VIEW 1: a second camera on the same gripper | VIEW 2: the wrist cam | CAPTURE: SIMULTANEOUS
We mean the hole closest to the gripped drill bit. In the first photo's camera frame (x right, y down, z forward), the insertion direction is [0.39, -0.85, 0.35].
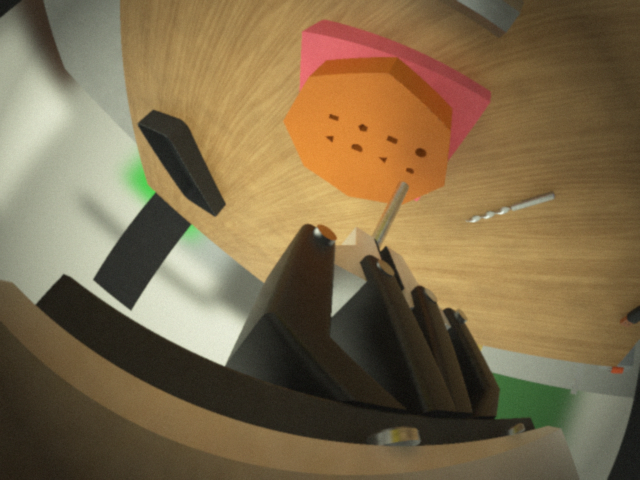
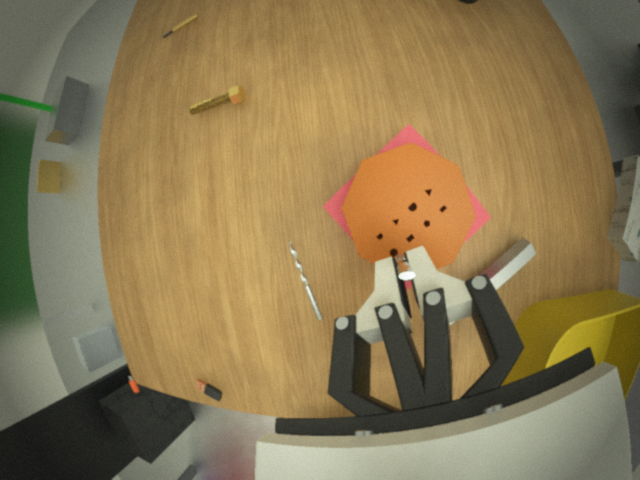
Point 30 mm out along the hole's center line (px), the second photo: (392, 264)
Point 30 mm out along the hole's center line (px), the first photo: (406, 206)
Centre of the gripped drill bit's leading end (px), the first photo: (403, 184)
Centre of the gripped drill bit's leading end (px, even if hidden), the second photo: (400, 258)
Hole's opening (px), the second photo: (393, 252)
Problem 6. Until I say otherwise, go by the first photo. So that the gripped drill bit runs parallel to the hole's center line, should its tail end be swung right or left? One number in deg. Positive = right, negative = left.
+7
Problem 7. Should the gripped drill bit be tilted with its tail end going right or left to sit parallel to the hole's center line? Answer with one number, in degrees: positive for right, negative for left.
+7
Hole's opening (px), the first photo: (420, 152)
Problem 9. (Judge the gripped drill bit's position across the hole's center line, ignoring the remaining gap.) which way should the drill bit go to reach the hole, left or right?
right
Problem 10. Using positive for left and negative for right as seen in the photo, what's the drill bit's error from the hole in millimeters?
+3.2 mm
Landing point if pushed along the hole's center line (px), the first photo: (414, 146)
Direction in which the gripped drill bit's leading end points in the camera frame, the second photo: [0.29, -0.03, 0.96]
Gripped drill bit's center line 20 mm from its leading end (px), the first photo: (382, 229)
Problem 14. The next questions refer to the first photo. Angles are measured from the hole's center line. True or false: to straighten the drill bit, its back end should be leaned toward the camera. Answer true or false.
true
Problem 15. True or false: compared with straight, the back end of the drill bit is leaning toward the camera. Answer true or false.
false
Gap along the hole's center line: 22.4 mm
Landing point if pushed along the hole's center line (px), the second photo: (399, 250)
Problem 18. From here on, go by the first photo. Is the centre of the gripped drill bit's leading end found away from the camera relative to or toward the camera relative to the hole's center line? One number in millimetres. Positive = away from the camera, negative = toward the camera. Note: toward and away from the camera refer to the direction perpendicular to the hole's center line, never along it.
-2.2
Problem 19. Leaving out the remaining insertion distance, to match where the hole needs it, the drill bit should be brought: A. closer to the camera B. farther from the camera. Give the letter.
B
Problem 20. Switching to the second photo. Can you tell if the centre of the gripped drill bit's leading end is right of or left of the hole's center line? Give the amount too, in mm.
Right, 3.6 mm
